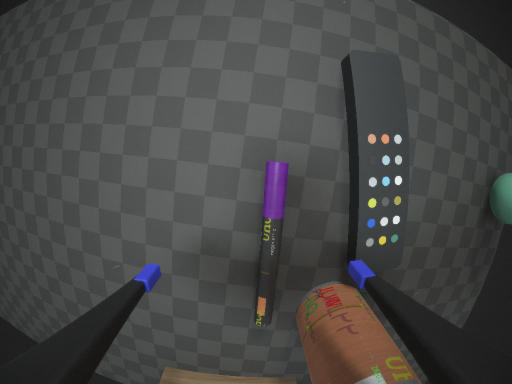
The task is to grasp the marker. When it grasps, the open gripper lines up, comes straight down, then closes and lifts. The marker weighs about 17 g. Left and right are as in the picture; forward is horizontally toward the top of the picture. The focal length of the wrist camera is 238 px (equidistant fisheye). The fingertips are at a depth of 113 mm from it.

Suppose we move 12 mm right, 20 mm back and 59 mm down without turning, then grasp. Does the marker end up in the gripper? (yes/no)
no

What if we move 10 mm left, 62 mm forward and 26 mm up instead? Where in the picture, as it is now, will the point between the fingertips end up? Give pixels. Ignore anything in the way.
(225, 141)

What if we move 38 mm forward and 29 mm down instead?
(253, 187)

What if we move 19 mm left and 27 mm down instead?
(222, 250)

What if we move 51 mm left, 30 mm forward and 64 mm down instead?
(184, 191)
